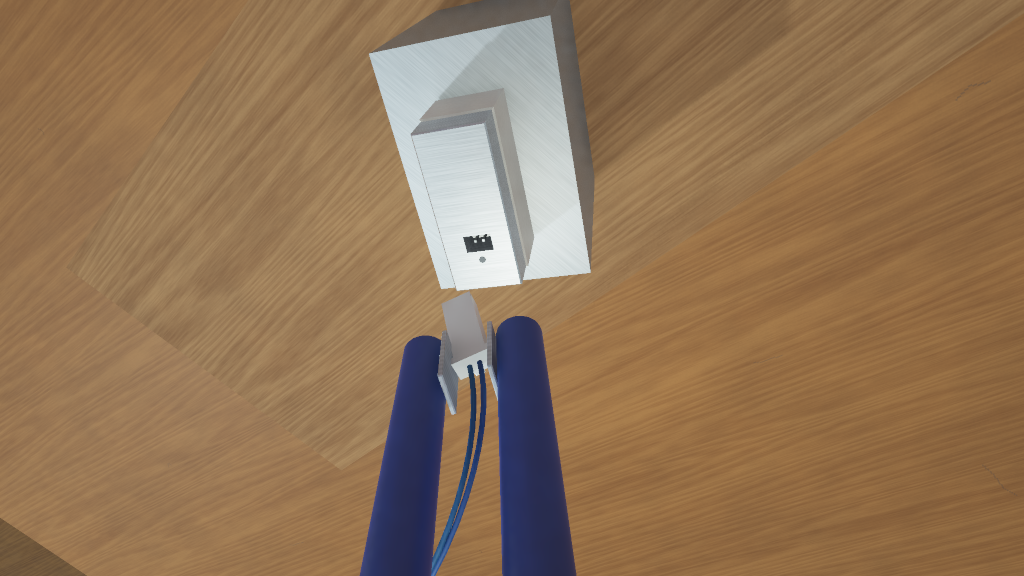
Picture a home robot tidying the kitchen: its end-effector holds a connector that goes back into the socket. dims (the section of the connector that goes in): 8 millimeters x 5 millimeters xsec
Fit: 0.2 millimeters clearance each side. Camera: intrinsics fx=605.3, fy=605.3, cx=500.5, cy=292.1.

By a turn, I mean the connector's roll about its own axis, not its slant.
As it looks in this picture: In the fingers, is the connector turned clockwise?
no
